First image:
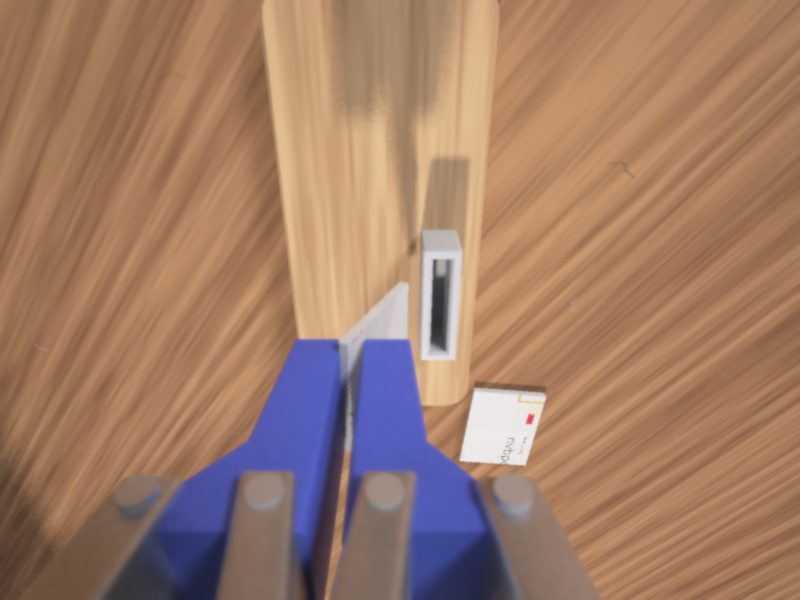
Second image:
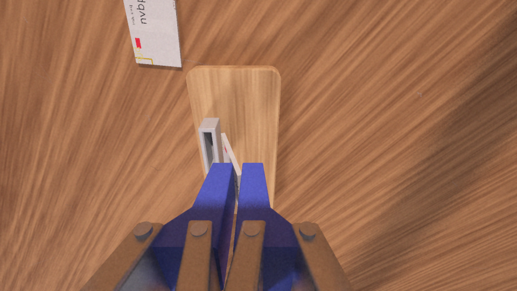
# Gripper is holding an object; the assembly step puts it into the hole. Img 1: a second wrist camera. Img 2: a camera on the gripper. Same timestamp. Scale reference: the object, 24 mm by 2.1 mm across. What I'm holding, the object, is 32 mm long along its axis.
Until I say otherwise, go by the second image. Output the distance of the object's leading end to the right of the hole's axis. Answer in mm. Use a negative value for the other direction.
+7
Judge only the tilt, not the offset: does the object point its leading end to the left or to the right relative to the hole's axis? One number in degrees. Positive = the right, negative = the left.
-21
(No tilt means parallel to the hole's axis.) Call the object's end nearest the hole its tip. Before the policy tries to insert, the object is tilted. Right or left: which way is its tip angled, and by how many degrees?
Left, 21 degrees
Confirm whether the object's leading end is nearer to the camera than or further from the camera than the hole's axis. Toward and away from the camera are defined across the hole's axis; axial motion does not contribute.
nearer
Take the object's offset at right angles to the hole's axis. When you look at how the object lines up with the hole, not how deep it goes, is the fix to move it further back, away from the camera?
Yes
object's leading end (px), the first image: (403, 327)
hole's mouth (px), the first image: (440, 309)
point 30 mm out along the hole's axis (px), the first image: (451, 386)
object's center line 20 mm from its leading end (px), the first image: (371, 368)
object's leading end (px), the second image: (224, 151)
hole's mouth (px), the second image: (210, 153)
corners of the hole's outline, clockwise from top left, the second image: (203, 132), (211, 132), (216, 171), (209, 171)
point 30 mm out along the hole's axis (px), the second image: (196, 190)
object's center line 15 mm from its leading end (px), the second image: (231, 169)
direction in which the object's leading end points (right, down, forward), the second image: [-0.34, -0.57, 0.75]
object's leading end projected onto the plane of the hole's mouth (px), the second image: (225, 147)
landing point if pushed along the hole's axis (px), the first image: (403, 321)
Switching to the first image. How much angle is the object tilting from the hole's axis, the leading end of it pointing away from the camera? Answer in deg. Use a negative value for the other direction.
+7
